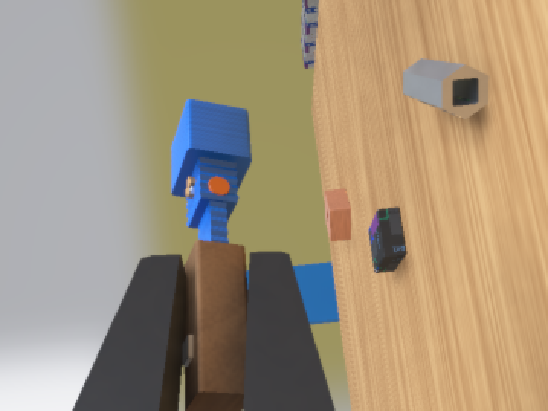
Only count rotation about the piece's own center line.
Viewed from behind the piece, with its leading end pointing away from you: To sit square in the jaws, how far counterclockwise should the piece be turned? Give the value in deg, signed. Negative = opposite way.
23
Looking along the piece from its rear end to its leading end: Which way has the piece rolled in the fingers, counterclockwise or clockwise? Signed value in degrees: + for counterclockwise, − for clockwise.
-23
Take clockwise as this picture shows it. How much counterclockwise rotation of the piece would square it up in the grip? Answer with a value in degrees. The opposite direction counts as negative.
23
